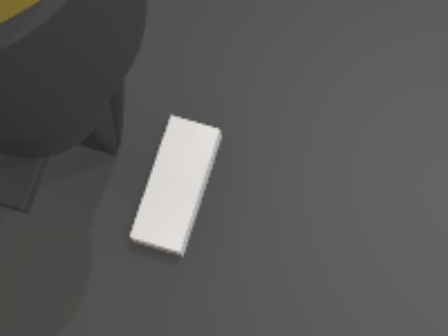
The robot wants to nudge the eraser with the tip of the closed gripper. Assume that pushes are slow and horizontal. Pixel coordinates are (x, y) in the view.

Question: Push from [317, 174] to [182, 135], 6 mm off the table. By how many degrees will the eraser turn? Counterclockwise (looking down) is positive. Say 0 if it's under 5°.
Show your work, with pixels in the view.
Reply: In the view, it goes mostly left.
The center of mass is at [176, 185].
The push's line passes above the center of mass.
Pushing left, above the center of mass, turns it counterclockwise.
Answer: 32
